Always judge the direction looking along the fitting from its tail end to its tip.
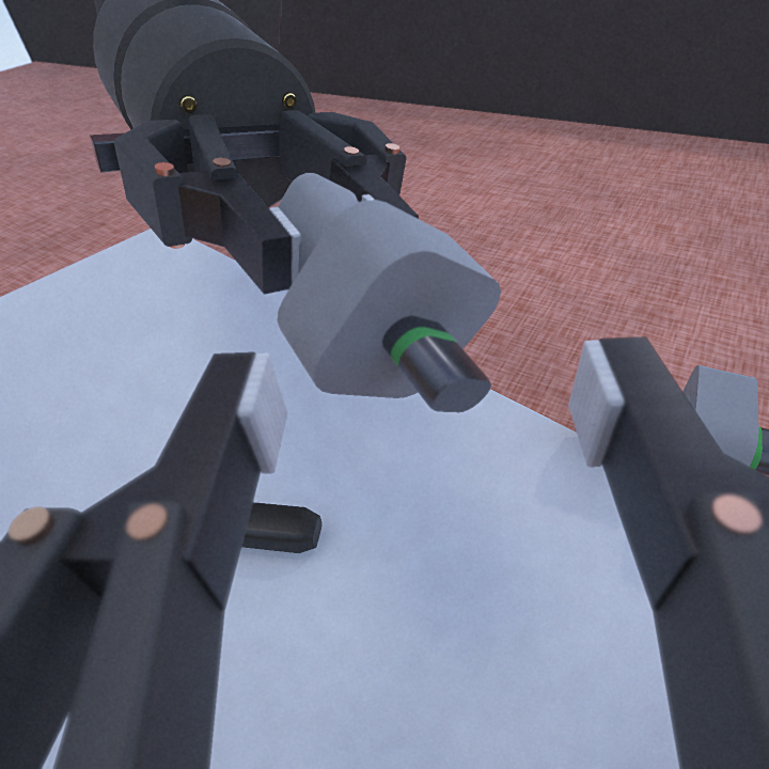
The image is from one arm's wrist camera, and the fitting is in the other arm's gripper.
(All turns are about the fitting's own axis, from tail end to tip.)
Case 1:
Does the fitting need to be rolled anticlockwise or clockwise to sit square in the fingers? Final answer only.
Clockwise
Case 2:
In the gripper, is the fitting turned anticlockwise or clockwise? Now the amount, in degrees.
29 deg anticlockwise
